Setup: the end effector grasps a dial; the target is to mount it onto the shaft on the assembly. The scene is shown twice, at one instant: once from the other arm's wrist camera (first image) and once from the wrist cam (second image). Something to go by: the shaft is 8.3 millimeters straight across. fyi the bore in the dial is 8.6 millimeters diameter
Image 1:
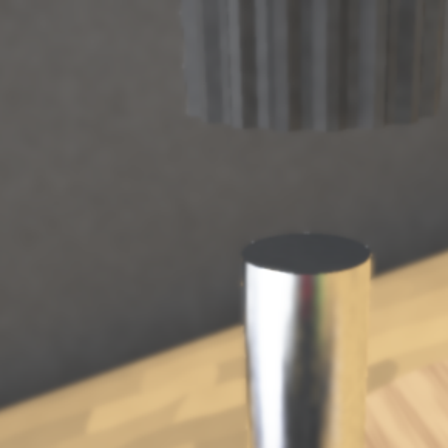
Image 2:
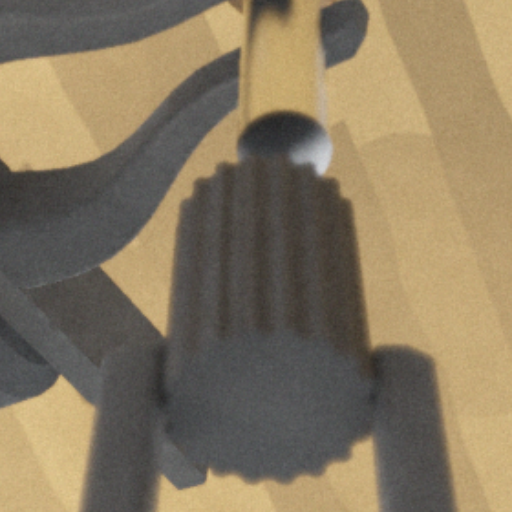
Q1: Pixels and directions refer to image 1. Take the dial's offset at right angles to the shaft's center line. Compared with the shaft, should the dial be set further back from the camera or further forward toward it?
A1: Further back
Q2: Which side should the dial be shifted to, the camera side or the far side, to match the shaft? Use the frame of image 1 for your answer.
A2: The far side, 2.0 mm.
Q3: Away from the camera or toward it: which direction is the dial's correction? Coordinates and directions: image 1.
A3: Away from the camera.
